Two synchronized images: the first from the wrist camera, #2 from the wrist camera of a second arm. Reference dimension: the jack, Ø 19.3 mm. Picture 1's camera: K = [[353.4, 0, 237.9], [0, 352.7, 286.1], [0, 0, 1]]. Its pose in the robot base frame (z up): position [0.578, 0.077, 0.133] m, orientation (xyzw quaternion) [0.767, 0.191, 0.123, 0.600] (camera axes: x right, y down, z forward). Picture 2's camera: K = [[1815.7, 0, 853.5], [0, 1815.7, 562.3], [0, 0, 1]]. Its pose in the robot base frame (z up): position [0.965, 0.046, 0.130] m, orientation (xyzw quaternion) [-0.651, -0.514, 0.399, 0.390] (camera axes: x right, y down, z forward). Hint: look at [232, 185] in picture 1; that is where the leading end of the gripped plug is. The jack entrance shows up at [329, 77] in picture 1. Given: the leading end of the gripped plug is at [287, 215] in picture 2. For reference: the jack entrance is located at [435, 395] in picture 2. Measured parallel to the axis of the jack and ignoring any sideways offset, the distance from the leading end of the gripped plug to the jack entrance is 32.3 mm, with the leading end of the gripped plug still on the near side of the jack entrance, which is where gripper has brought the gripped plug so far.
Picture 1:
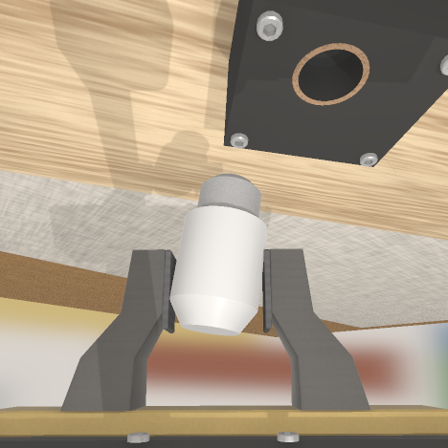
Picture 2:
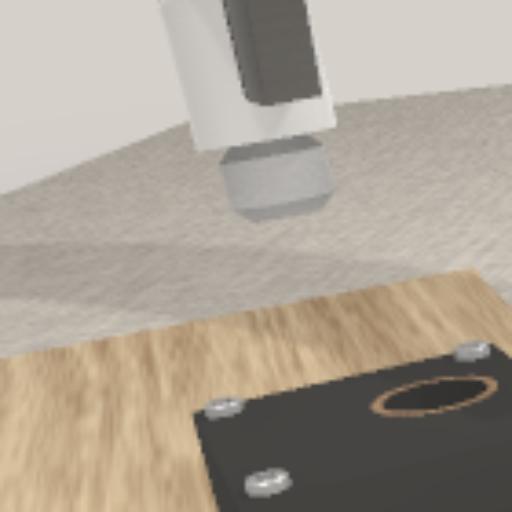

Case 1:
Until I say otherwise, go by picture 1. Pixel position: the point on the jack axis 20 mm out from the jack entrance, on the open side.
[331, 133]
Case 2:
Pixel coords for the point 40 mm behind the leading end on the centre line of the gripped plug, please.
[213, 310]
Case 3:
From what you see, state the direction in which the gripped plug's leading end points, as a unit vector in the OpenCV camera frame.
[0.13, -0.96, 0.26]
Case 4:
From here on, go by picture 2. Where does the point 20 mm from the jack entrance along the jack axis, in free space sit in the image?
[411, 287]
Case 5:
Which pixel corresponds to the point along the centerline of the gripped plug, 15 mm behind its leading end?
[266, 133]
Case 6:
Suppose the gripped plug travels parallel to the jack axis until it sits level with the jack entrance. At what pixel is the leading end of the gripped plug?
[327, 382]
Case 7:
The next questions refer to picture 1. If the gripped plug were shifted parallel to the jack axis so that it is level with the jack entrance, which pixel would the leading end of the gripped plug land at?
[236, 99]
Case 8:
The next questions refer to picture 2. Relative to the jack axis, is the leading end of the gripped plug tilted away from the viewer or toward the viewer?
Toward
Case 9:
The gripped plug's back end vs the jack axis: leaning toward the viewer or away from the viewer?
Away
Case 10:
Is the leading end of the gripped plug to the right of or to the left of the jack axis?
Left
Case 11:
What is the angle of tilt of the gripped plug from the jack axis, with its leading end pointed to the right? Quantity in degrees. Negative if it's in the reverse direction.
1
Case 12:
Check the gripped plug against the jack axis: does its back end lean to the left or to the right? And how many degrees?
Left, 1 deg
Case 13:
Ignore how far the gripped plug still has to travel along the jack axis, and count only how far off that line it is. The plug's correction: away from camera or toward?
Toward the camera.
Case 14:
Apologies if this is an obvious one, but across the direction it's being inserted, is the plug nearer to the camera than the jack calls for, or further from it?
further
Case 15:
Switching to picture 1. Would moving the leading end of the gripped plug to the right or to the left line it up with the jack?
Right
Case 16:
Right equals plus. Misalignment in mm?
-29.6 mm
